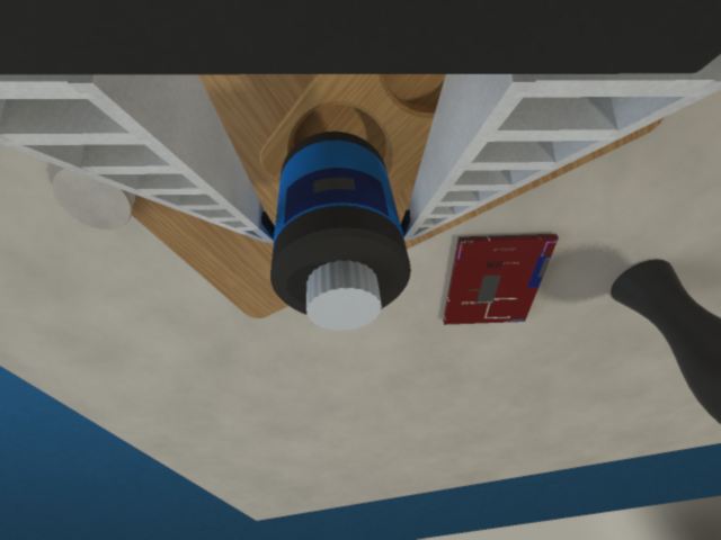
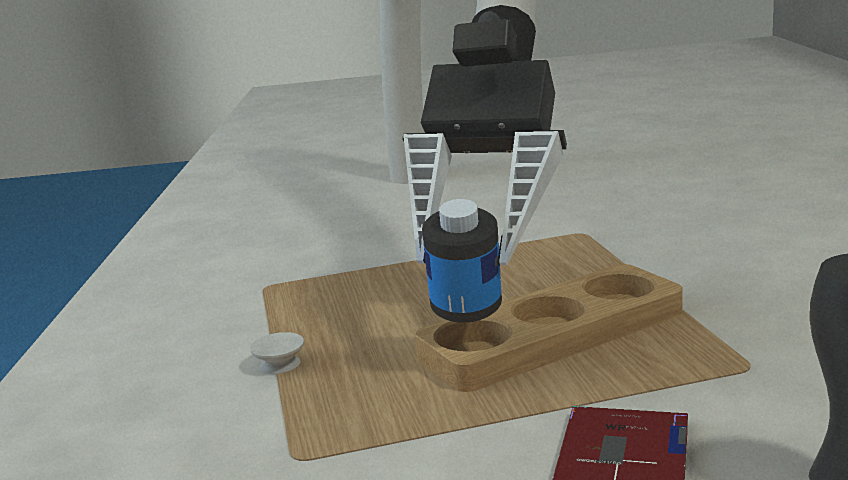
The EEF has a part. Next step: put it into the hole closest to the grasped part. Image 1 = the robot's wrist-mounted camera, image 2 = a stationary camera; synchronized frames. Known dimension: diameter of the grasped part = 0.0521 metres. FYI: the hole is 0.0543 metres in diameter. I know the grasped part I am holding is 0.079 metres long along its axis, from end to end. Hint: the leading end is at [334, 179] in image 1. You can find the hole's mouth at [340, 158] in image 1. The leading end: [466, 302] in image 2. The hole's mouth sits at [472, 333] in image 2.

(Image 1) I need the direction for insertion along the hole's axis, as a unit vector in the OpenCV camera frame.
[-0.04, -0.62, 0.79]

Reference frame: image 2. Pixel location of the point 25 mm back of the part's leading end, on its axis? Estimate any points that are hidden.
[463, 274]

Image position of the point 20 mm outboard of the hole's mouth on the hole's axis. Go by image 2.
[470, 308]

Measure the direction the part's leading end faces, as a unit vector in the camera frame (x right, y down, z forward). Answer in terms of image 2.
[0.09, 0.84, 0.53]

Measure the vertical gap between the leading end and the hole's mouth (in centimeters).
2.5 cm

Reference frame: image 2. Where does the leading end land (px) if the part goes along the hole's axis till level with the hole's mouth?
[468, 334]

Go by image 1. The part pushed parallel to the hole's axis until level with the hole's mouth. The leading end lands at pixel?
[335, 161]

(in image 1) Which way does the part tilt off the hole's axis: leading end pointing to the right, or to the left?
left

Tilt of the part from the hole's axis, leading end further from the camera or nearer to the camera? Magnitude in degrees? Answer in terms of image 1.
nearer, 11°

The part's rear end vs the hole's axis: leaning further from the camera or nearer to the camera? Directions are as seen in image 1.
further

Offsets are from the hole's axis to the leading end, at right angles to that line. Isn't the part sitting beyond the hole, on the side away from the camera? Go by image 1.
Yes

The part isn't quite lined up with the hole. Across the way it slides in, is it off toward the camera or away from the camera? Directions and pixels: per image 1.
away
